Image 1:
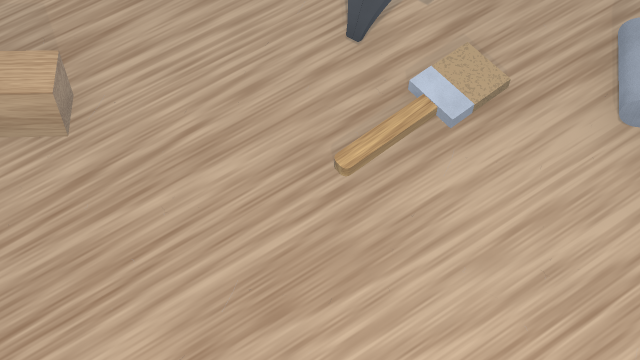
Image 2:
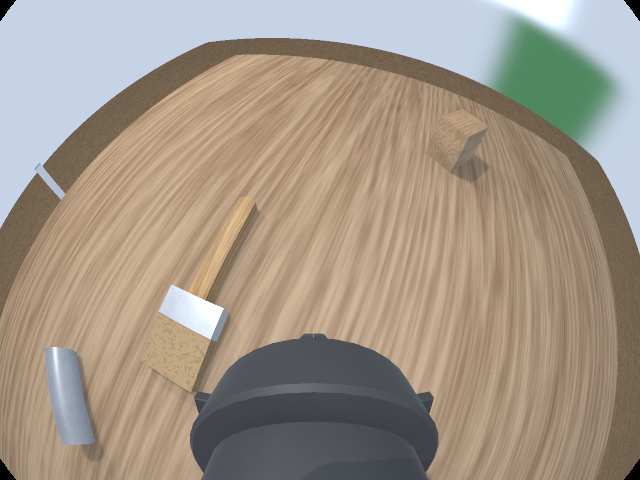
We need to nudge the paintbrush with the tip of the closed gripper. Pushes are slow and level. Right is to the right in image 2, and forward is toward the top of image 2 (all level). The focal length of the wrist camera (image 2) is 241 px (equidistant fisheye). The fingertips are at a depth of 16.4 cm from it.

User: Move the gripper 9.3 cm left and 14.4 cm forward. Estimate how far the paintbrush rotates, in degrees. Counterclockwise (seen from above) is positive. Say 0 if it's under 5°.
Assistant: 18
